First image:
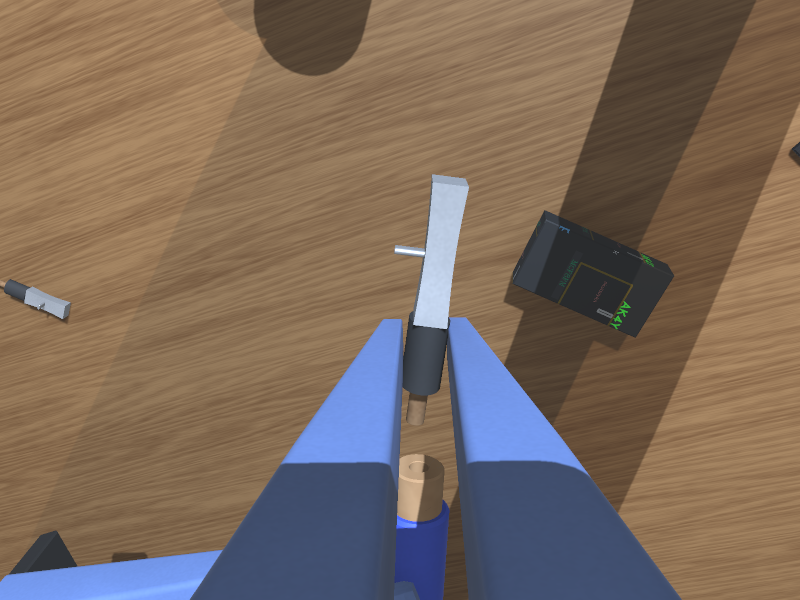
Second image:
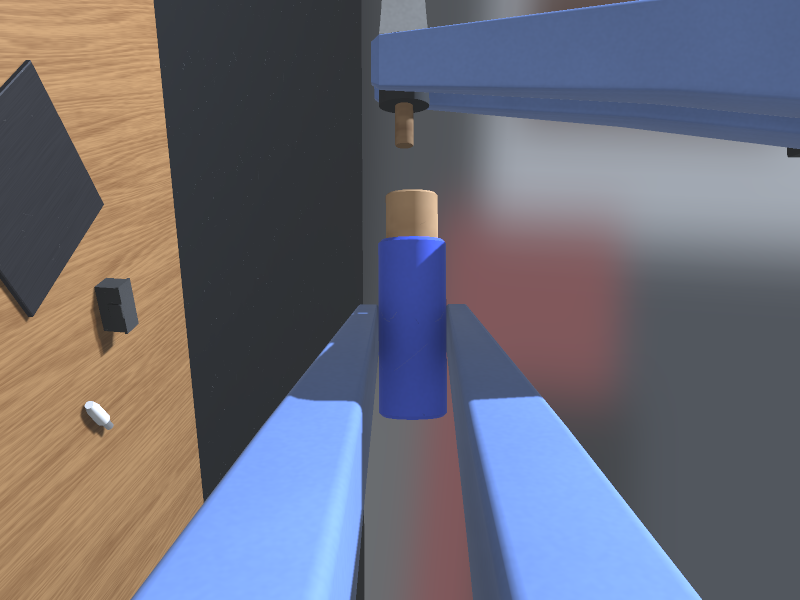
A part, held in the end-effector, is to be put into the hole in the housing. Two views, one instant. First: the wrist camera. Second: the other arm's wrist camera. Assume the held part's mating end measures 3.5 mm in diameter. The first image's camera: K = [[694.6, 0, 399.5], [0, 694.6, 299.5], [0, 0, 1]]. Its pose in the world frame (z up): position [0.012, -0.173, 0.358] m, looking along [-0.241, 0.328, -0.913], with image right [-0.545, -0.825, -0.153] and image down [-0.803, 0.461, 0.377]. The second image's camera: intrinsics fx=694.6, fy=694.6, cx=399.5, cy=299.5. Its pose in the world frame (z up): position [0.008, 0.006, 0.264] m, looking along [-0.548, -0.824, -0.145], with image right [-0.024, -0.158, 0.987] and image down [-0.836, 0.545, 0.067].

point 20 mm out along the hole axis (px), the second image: (410, 91)
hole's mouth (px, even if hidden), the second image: (411, 193)
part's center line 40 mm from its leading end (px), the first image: (444, 217)
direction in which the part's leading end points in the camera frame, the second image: [0.00, 0.99, -0.12]
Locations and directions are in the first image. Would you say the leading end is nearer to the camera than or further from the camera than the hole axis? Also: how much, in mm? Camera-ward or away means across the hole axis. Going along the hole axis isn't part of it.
further, 1.3 mm
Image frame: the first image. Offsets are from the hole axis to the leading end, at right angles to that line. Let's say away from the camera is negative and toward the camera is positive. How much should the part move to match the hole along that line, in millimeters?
+1.3 mm
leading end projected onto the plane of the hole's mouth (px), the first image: (412, 462)
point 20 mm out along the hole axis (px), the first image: (424, 372)
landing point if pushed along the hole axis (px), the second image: (404, 192)
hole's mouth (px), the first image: (418, 466)
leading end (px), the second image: (404, 145)
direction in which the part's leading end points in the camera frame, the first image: [-0.12, 0.94, 0.31]
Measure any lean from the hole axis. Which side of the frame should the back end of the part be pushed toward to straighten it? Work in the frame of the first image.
Left
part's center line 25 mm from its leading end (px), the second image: (403, 22)
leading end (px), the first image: (414, 421)
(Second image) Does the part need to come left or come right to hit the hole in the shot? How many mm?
Right, 1.3 mm
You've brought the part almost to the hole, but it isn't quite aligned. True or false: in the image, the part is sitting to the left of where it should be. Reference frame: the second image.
True
